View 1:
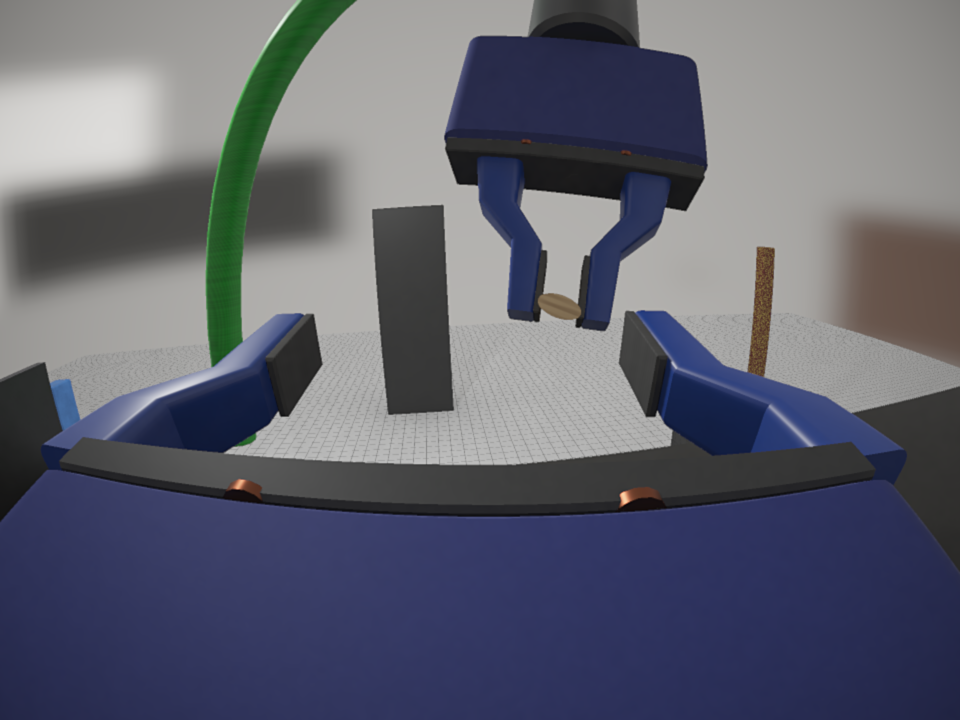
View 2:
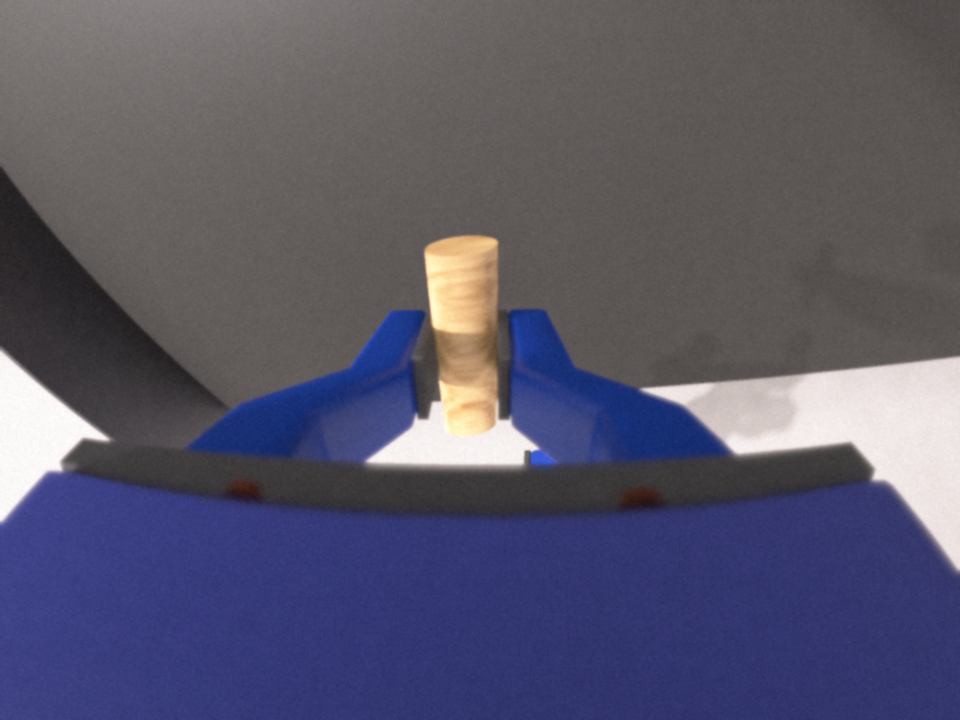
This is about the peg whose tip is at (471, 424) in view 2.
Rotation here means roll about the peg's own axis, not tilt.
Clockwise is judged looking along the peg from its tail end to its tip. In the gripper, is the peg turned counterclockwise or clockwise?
counterclockwise
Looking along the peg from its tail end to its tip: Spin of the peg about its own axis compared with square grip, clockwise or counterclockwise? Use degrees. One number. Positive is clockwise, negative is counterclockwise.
-13
